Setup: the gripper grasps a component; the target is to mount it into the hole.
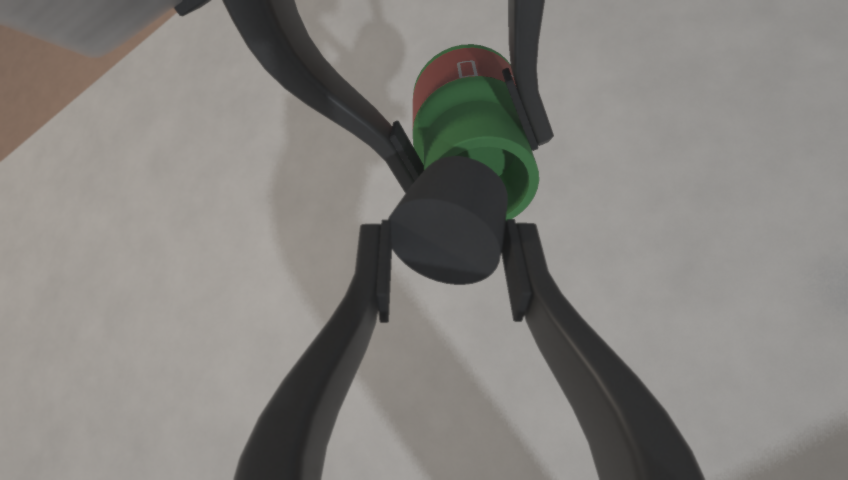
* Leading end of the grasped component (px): [462, 194]
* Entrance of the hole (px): [481, 187]
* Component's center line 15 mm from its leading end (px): [449, 226]
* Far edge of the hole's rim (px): [486, 221]
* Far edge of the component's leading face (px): [468, 227]
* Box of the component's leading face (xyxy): [420, 156, 507, 227]
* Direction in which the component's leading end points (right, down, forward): [0.32, -0.69, 0.65]
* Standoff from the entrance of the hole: 1.04 cm
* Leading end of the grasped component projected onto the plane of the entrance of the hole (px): [460, 174]
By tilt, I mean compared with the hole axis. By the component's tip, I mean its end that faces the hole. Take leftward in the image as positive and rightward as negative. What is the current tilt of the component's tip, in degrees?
-19.5°
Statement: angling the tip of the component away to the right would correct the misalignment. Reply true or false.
false
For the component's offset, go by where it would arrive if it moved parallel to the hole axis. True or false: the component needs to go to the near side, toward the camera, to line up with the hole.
False
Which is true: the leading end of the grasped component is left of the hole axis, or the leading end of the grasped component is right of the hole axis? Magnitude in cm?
0.62 cm left
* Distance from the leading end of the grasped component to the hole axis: 0.92 cm
